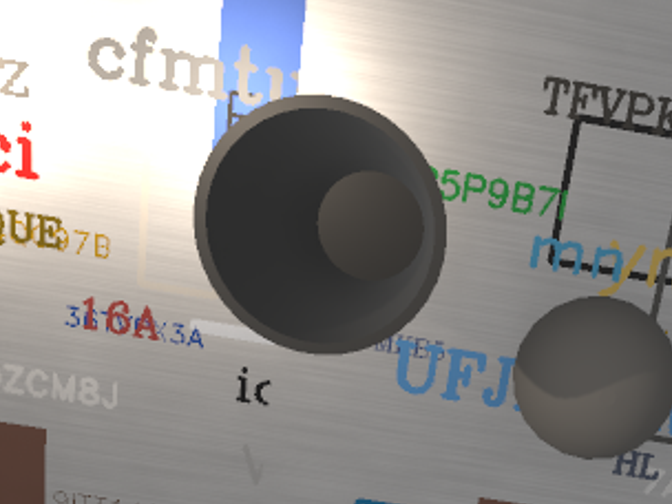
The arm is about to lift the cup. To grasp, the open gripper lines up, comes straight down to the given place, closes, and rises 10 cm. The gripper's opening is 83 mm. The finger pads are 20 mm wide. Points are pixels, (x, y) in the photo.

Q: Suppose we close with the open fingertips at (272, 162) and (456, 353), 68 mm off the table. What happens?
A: A finger hits the cup on the way in.
